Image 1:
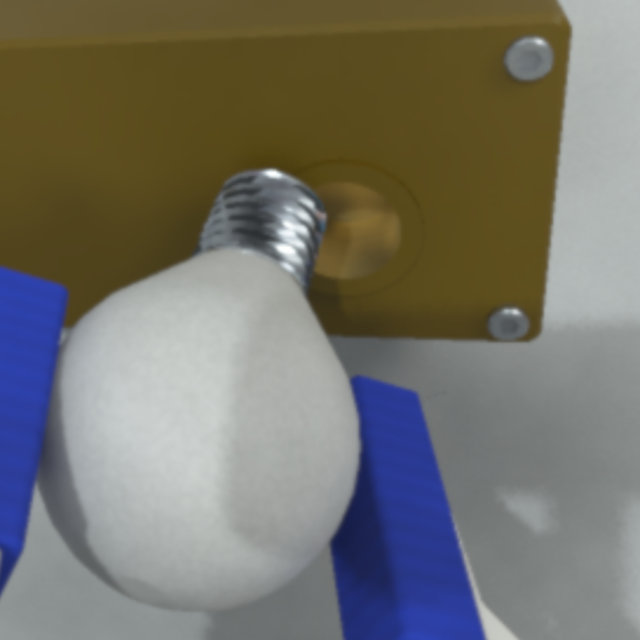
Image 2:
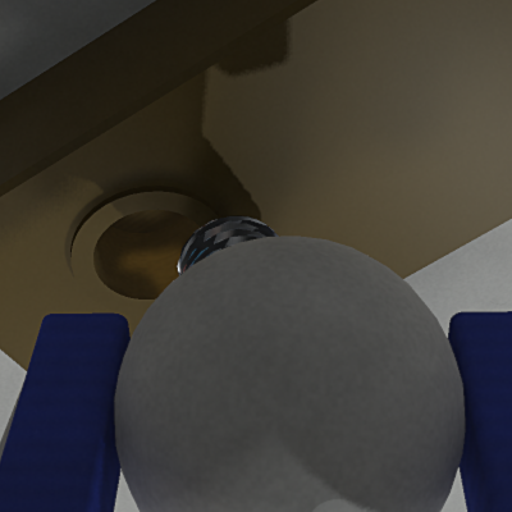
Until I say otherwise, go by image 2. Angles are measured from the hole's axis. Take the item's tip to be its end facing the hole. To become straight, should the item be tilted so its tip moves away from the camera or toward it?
It should be tilted so its tip moves toward the camera.
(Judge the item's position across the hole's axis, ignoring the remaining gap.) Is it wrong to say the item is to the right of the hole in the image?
No
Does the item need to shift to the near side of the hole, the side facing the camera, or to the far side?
near
